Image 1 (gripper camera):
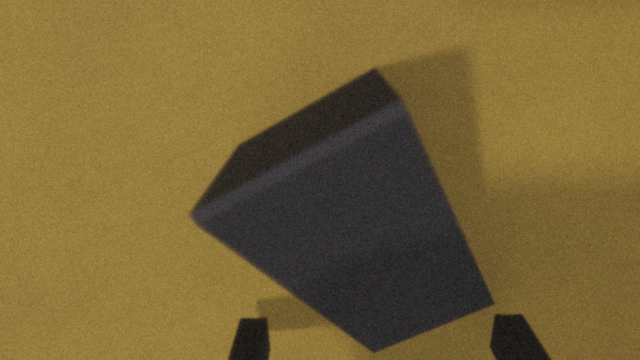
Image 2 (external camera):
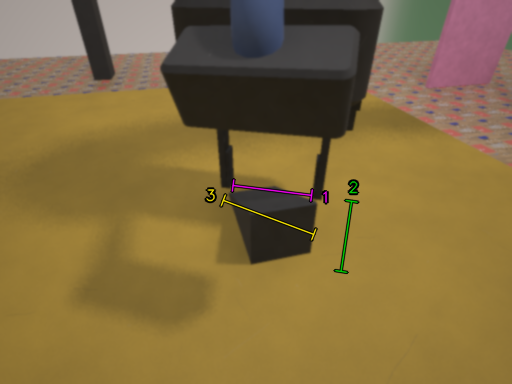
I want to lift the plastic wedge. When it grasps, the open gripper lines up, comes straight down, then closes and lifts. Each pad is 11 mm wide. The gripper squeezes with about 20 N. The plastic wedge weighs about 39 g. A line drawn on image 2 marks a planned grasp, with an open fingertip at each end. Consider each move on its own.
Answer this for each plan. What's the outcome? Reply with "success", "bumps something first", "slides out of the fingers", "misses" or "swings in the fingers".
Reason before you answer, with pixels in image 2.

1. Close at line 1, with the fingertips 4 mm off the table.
Open fingertips: (233, 185) and (311, 195)
Way in: clear.
The fingers overlap it by 6 mm from their tips.
They meet a corner or a slope.
That's too steep for friction to hold.
Answer: slides out of the fingers

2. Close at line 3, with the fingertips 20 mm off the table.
Open fingertips: (223, 200) and (313, 234)
Way in: clear.
The fingers overlap it by 14 mm from their tips.
They meet a corner or a slope.
That's too steep for friction to hold.
Answer: slides out of the fingers
